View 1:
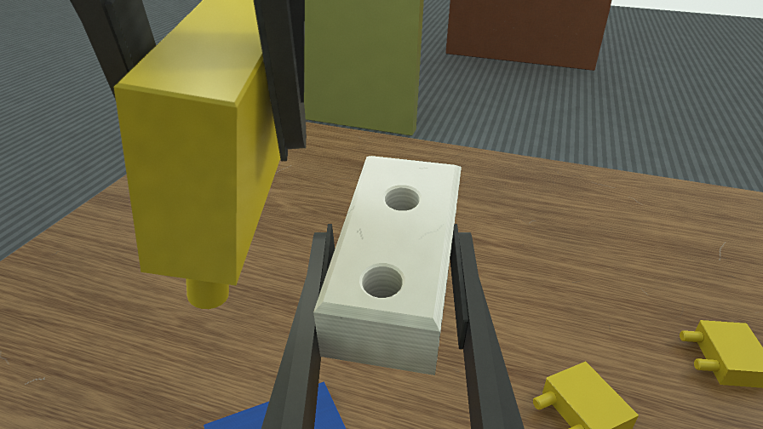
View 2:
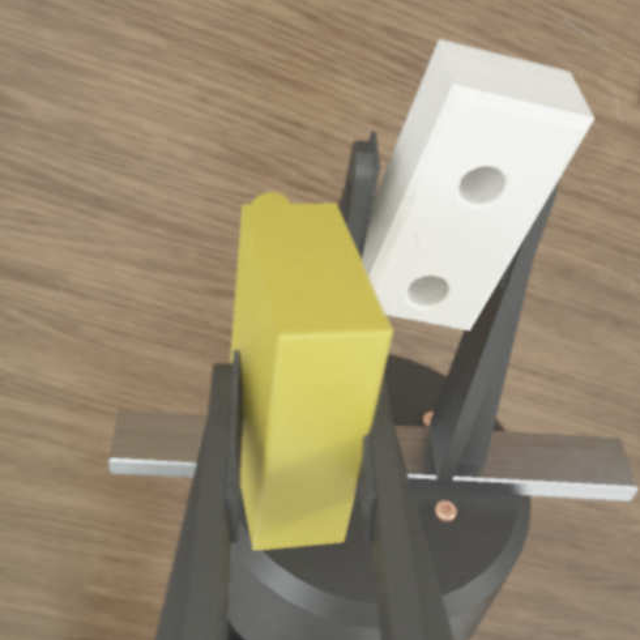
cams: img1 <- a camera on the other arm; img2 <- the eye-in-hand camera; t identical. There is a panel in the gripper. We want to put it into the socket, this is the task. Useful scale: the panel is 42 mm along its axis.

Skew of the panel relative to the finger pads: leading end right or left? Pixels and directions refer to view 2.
left
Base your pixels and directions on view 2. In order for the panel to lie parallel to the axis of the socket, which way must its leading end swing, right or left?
right
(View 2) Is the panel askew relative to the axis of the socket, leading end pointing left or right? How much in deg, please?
left, 11 deg
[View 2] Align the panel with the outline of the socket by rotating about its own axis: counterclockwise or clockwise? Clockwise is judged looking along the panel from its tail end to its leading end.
clockwise
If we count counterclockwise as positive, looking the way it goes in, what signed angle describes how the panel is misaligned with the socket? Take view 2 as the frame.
8°
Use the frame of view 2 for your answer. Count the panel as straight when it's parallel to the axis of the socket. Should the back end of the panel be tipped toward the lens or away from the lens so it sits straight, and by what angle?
Away from the lens, 3°
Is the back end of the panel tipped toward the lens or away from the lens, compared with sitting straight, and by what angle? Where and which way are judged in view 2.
Toward the lens, 3°
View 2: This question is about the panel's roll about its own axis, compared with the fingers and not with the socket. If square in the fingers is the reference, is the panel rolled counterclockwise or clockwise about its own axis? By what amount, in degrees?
clockwise, 7 deg
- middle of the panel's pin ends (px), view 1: [226, 251]
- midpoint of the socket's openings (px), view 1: [392, 235]
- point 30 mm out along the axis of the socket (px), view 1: [394, 105]
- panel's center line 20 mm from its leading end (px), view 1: [225, 163]
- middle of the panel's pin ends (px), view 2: [263, 268]
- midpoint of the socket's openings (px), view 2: [453, 243]
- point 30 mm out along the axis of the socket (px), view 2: [485, 376]
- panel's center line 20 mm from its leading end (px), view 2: [285, 343]
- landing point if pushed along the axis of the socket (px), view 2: [263, 260]
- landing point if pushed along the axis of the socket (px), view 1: [228, 258]
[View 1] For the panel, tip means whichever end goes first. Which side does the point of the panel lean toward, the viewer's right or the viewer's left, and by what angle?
The viewer's left, 11°
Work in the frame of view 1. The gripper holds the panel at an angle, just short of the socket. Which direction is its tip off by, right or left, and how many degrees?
Left, 11 degrees
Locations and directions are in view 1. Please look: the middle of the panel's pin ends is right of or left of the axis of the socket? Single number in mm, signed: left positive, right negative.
32.3
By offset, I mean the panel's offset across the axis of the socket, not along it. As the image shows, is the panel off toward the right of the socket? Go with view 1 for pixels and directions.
No
